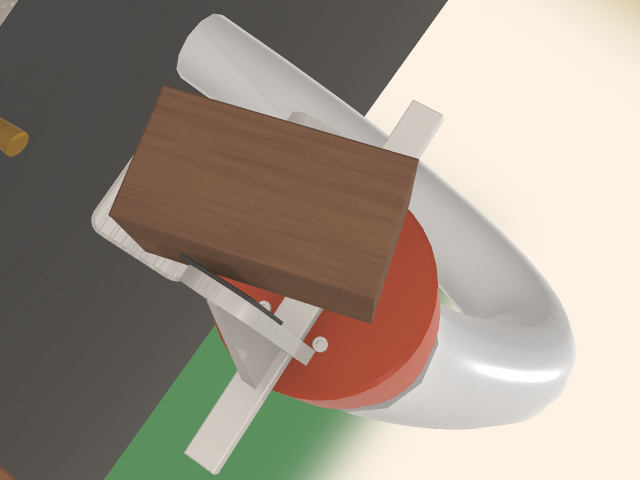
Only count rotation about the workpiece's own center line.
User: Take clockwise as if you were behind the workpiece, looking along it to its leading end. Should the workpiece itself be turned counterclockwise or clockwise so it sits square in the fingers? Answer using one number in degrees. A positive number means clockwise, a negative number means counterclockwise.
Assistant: -15
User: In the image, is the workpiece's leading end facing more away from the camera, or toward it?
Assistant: toward
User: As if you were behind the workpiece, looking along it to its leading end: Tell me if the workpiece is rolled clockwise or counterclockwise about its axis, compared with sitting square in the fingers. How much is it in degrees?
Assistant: clockwise, 15°
